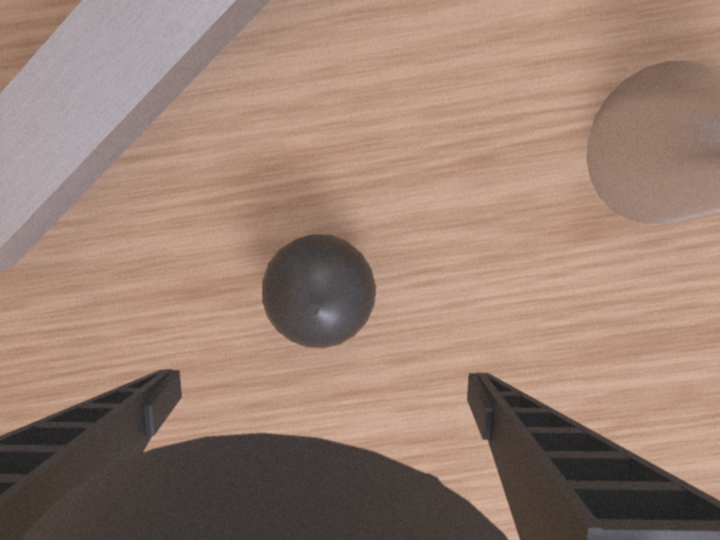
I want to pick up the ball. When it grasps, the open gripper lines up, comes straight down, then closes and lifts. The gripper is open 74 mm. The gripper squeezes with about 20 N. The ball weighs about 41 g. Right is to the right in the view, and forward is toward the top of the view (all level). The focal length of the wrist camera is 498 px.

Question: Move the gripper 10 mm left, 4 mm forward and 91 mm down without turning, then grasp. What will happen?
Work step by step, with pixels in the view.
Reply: Open fingertips: (233, 277) and (403, 279)
Their height above the table: 30 mm
Way in: clear.
The fingers overlap it by 21 mm from their tips.
Width at the pads: 48 mm
Once gripped, the pads press on it about 15° from head-on.
Weight: about 41 g
Center of mass: (319, 290), 7 mm horizontally from the middle of where it's gripped
The pads can hold that.
Answer: It's held firmly, and lifts cleanly.
